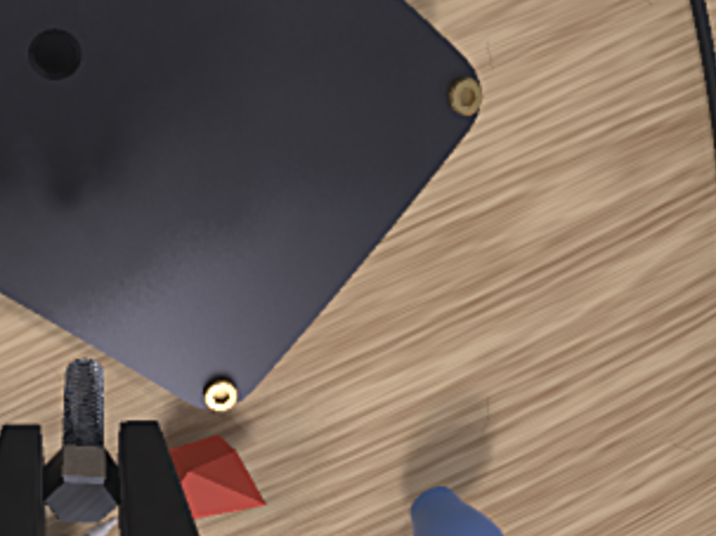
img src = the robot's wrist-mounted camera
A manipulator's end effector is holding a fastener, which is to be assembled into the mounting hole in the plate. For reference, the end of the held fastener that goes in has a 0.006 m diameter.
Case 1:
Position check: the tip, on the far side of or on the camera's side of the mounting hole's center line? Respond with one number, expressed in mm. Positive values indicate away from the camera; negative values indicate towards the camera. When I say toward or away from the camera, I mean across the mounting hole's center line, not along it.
44.2

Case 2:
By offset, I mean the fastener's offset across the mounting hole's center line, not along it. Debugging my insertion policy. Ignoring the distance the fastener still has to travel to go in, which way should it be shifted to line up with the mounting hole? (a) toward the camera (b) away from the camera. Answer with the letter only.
a

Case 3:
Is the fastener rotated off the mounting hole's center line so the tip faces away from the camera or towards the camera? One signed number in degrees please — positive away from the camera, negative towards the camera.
-11

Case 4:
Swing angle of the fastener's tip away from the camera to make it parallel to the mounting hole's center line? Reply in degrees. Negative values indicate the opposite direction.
11

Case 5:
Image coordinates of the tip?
[84, 371]

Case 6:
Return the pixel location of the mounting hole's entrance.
[54, 54]

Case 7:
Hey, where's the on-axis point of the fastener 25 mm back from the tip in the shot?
[81, 500]

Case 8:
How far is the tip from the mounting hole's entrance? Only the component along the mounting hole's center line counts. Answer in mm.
Unclear when looking along the axis: about 15 to 29 mm. A side view would help.

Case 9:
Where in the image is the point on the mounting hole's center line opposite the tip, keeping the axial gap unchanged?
[54, 78]

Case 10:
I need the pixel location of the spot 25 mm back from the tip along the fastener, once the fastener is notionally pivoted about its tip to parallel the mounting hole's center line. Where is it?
[88, 473]

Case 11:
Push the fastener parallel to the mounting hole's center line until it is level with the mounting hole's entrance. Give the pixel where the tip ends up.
[81, 301]
